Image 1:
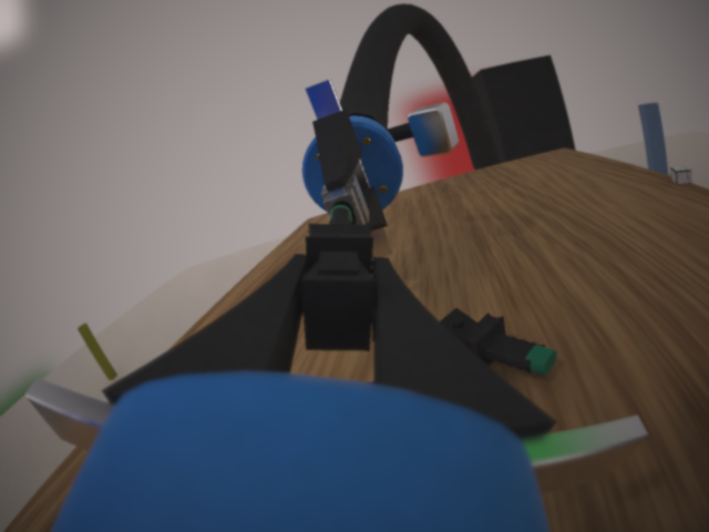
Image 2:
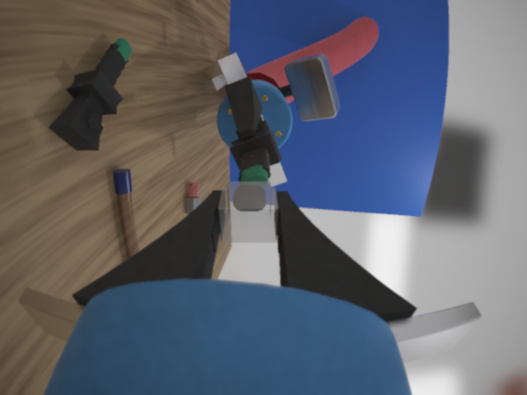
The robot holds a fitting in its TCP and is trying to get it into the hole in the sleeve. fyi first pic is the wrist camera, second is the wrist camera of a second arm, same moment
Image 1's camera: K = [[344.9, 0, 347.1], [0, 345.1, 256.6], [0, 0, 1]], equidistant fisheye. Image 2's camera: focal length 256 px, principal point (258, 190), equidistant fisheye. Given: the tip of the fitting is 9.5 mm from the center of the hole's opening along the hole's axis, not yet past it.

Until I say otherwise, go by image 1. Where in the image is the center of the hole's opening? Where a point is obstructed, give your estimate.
(344, 215)

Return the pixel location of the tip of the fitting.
(340, 220)

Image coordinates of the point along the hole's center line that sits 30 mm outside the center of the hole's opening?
(339, 246)

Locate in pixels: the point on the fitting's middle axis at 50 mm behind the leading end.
(338, 285)

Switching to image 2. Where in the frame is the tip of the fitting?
(254, 184)

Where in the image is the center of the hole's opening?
(249, 194)

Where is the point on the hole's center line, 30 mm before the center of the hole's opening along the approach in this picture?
(251, 166)

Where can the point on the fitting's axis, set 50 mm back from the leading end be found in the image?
(254, 144)

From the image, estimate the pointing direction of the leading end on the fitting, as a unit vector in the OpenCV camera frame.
[0.01, 0.54, -0.84]

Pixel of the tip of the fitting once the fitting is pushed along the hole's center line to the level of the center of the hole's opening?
(254, 194)

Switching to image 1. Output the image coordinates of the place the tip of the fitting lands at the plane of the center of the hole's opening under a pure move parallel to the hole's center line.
(342, 211)

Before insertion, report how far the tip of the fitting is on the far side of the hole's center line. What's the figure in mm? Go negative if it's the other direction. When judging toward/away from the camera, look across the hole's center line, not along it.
-2

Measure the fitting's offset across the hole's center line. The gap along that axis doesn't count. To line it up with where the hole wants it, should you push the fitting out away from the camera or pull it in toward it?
Push out

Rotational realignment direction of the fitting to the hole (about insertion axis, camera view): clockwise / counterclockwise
counterclockwise

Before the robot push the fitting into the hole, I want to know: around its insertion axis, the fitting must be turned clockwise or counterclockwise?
Counterclockwise

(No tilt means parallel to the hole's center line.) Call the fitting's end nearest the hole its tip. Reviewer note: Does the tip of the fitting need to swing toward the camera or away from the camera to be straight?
The tip needs to swing 2° toward the camera.

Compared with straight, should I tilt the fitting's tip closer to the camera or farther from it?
Closer to the camera.

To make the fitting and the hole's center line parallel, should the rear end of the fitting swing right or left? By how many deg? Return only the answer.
Left, 3 degrees

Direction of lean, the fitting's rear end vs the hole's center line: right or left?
Right

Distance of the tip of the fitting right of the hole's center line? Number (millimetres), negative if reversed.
-1

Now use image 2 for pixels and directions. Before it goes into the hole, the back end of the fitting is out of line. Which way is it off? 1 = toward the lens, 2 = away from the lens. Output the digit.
1

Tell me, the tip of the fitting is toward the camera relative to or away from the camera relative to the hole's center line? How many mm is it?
0 mm

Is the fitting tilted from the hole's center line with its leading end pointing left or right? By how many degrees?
0 degrees
